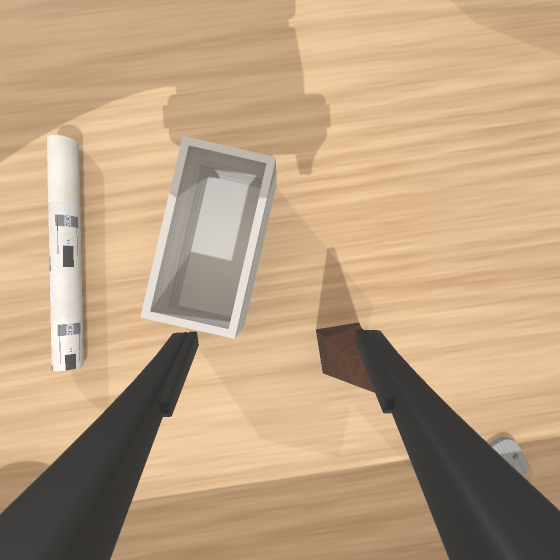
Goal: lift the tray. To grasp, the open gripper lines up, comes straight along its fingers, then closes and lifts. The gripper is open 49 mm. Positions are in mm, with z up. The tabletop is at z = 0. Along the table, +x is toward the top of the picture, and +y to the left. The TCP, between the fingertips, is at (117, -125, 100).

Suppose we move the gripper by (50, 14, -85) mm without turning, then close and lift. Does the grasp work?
Yes.

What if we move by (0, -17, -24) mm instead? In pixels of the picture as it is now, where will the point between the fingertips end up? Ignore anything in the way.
(319, 325)

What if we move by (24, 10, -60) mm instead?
(258, 269)

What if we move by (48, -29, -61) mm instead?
(331, 222)

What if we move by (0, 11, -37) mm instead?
(250, 321)

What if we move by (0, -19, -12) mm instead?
(330, 330)

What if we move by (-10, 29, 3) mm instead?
(180, 373)

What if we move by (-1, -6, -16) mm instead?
(293, 330)

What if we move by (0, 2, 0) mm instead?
(269, 336)
